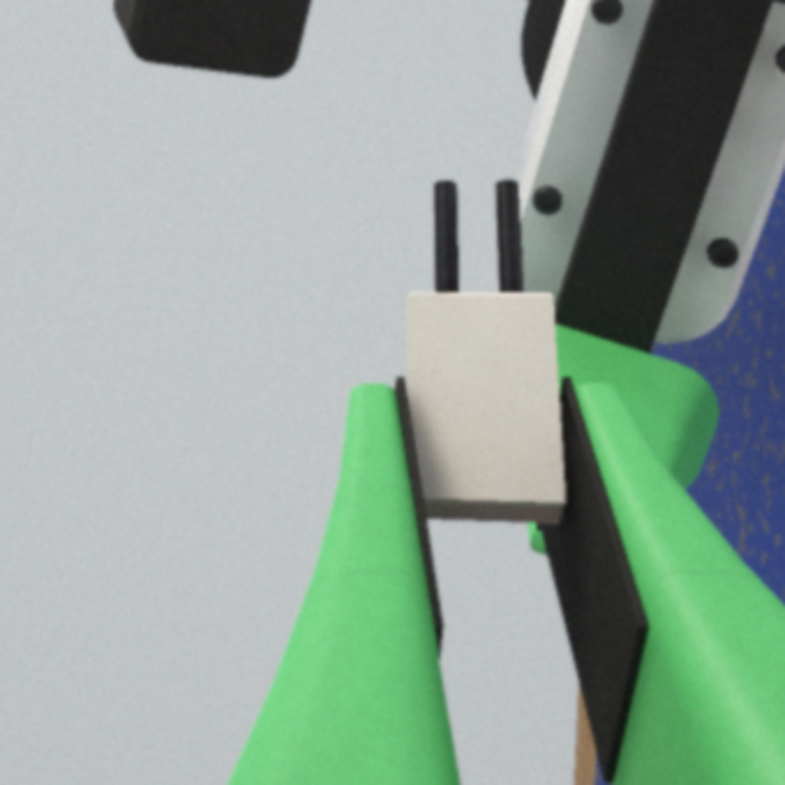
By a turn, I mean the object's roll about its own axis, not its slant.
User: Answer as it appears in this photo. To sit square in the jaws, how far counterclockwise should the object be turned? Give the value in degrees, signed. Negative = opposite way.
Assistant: -9

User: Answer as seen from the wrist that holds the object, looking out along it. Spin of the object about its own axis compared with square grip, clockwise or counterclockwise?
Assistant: Counterclockwise

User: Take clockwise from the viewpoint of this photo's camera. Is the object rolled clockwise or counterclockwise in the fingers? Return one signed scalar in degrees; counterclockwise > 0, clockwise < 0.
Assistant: +9

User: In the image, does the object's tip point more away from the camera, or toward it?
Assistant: Away
